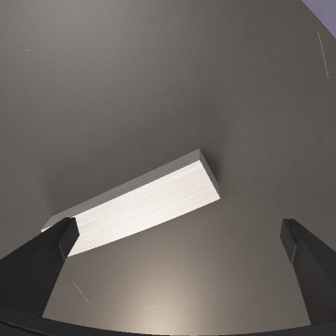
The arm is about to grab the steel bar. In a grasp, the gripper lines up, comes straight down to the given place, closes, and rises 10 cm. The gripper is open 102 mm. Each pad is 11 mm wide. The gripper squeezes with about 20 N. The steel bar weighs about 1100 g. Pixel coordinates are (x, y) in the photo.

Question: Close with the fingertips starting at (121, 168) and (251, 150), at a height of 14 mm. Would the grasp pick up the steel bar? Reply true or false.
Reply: false
